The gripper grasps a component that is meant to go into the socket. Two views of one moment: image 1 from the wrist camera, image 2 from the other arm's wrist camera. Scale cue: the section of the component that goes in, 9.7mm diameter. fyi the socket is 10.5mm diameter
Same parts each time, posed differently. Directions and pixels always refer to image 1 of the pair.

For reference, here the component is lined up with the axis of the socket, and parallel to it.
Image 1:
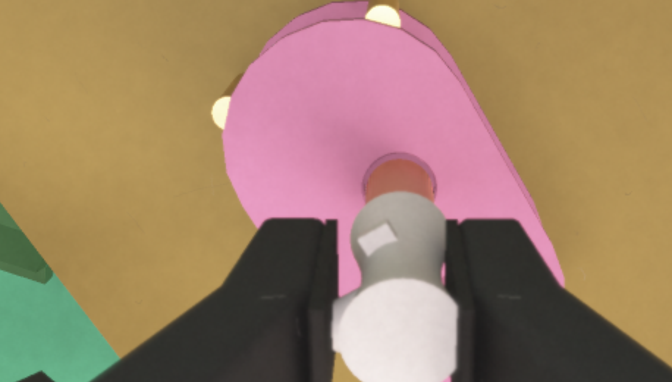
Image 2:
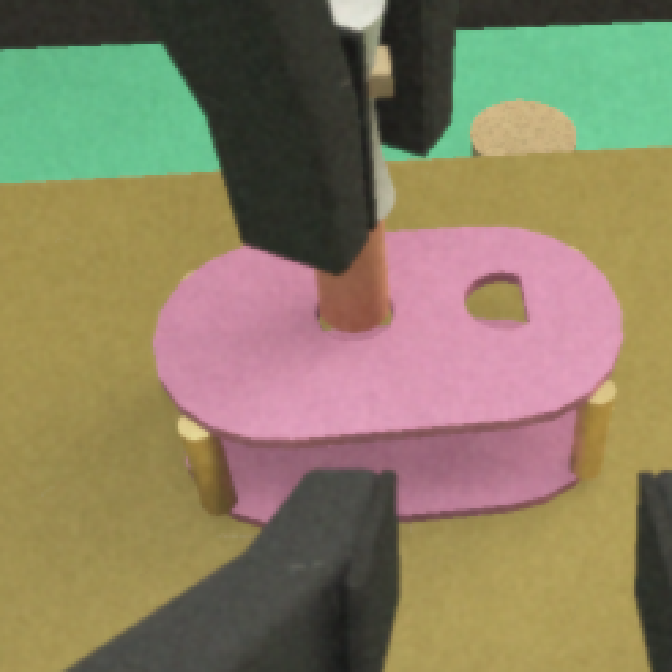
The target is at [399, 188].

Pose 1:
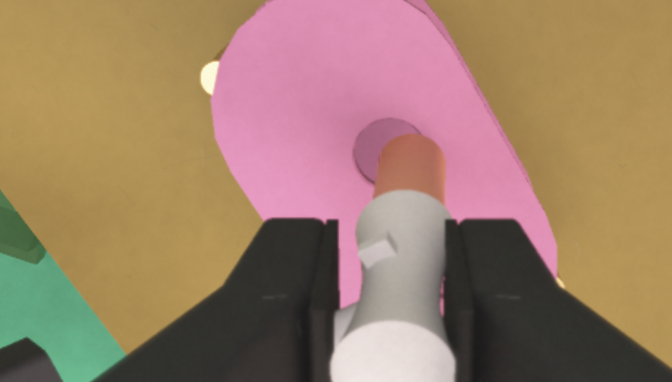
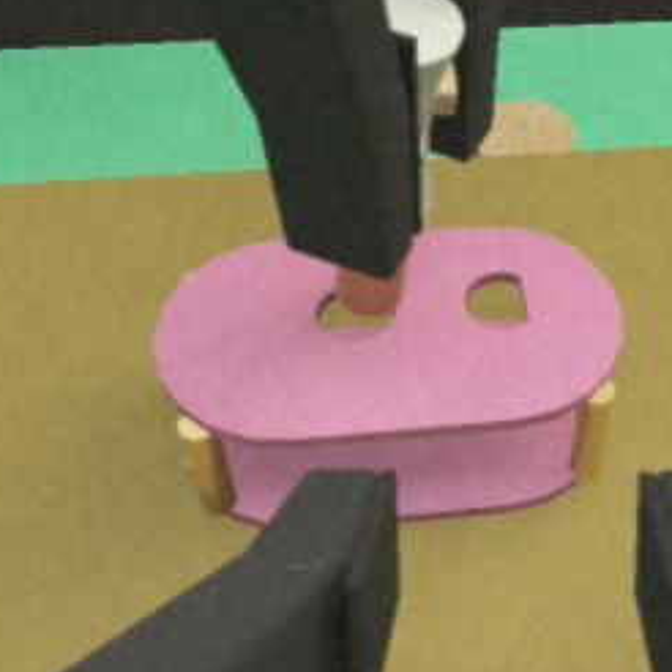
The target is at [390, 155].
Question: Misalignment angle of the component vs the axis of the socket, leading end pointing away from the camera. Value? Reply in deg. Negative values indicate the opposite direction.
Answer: -10

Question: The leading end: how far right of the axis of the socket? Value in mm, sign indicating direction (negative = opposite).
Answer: 3

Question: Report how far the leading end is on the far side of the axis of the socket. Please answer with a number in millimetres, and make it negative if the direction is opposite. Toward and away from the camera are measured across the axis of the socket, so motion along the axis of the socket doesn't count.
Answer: 1

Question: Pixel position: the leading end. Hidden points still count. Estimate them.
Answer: [412, 162]

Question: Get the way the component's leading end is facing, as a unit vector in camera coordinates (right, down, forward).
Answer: [0.04, -0.49, 0.87]

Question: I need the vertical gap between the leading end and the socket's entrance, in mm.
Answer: 1

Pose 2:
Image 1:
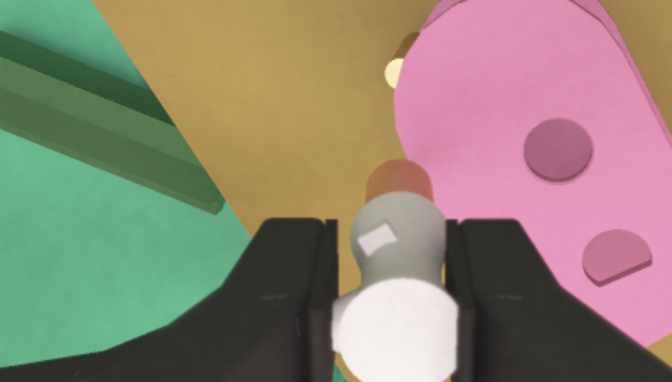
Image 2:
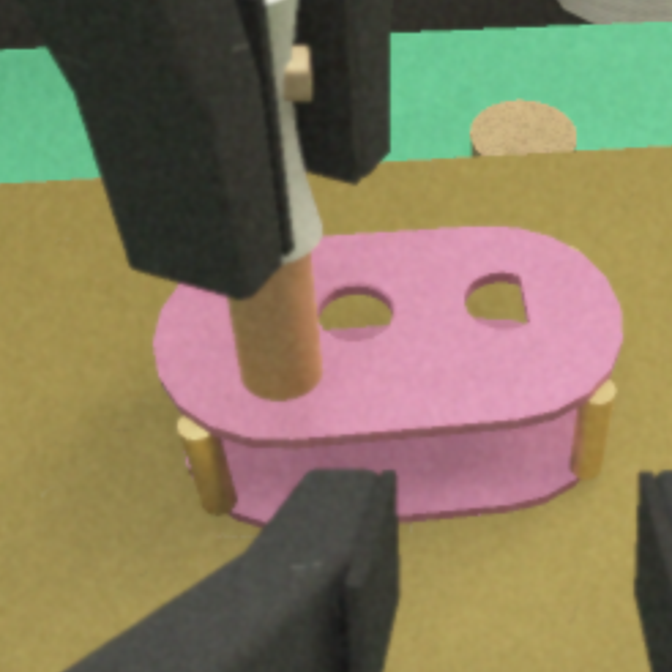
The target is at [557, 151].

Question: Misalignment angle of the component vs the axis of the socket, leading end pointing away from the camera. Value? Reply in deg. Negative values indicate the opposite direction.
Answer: 5

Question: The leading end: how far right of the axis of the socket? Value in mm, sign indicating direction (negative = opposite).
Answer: -22

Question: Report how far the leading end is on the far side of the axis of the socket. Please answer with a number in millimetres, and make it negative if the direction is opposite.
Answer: 6

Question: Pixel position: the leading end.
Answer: [399, 189]

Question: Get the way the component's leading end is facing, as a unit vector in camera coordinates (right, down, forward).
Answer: [-0.02, -0.33, 0.94]

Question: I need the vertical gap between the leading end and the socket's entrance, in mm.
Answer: 12

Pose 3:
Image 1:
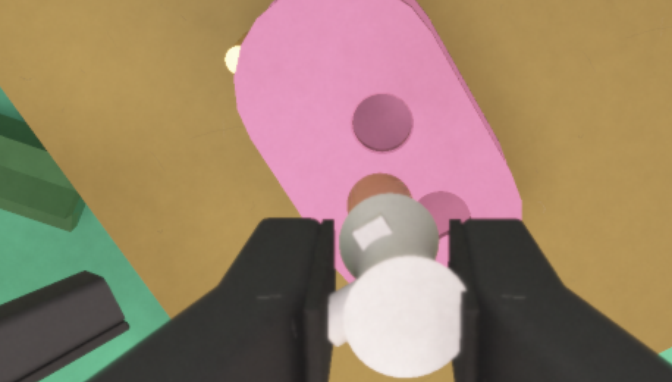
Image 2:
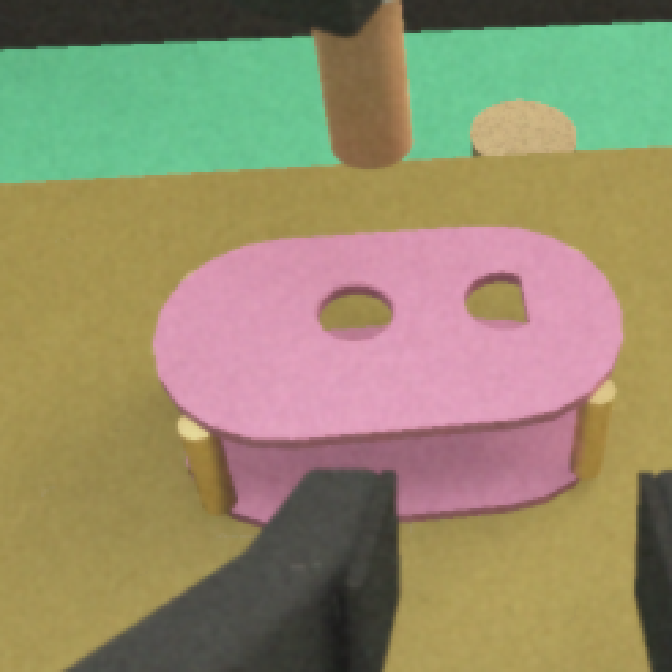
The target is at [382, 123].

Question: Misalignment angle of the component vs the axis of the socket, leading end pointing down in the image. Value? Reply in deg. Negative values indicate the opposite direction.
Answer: 5

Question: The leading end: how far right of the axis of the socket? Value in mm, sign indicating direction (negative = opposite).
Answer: 0

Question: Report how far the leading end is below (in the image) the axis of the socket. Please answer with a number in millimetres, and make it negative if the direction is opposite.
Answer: 5

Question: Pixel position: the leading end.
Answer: [379, 204]

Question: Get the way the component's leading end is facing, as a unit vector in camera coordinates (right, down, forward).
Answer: [-0.09, -0.24, 0.97]

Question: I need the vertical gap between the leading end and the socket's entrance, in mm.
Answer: 30
